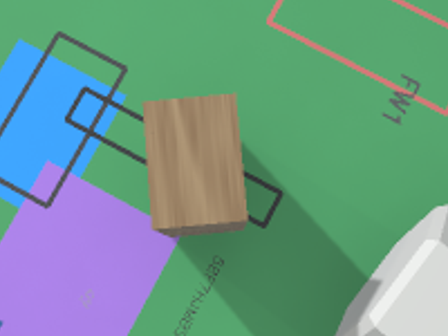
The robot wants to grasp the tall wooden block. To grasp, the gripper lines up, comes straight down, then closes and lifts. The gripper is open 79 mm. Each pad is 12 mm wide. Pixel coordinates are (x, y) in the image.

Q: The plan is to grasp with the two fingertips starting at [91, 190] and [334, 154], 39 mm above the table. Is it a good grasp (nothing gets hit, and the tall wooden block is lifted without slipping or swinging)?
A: Yes.
